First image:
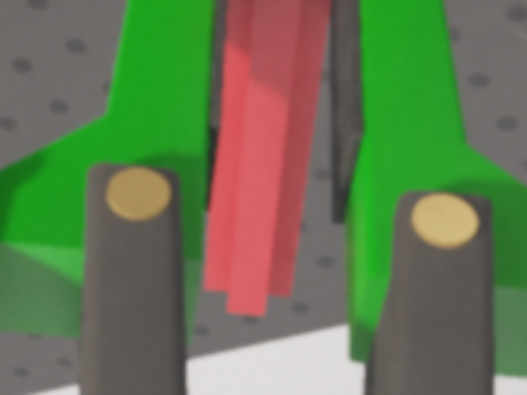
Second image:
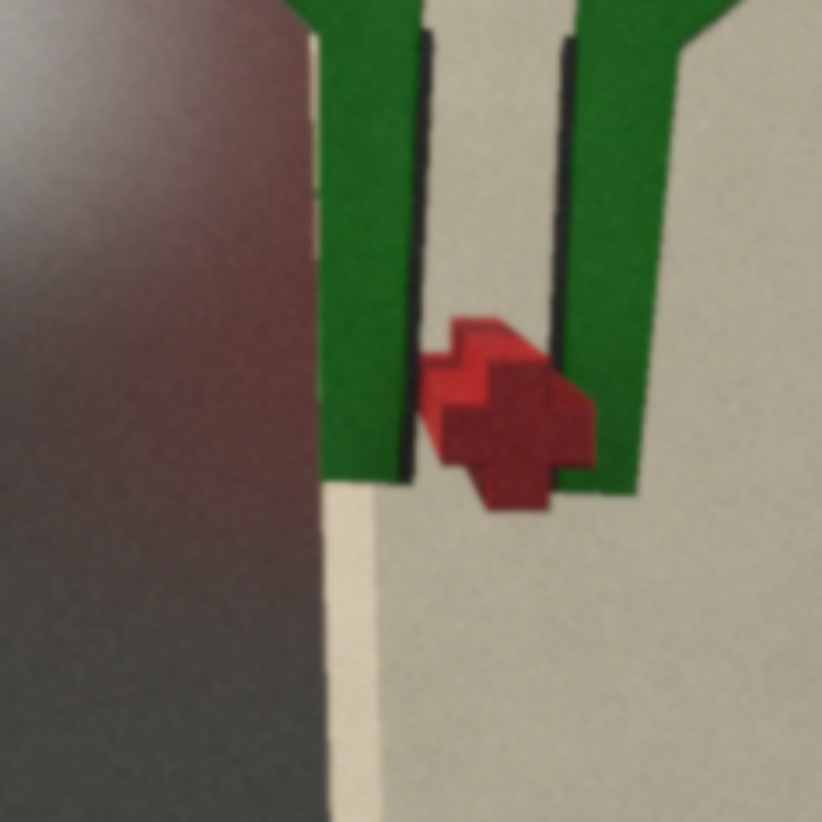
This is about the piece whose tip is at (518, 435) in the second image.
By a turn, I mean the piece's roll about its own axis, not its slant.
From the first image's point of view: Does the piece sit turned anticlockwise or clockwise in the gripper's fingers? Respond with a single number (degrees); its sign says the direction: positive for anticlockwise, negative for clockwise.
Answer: -2
